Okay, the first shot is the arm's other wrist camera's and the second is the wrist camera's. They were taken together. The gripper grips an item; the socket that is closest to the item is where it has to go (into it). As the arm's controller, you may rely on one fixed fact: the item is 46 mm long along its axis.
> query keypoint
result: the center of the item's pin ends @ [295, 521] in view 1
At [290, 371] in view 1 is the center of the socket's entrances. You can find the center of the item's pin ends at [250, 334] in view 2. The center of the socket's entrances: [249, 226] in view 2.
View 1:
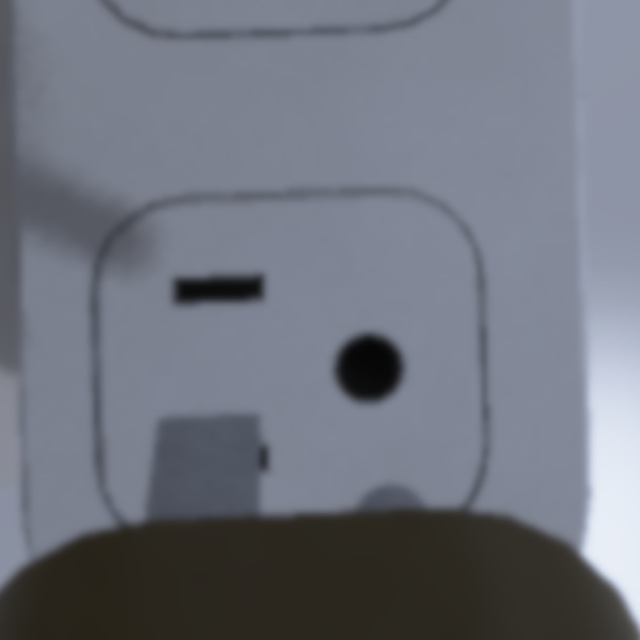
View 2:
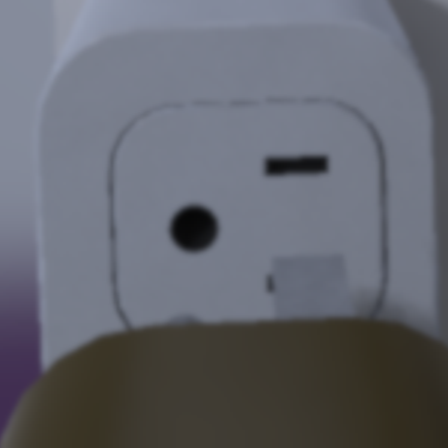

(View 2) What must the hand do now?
It's lined up and straight, so guide it straight in.
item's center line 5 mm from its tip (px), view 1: [296, 577]
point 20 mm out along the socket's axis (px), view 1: [293, 549]
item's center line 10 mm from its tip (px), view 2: [252, 415]
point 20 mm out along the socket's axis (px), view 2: [253, 351]
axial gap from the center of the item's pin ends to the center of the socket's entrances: 18 mm
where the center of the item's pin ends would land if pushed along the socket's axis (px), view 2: [248, 227]
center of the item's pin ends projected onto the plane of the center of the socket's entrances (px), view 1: [292, 370]
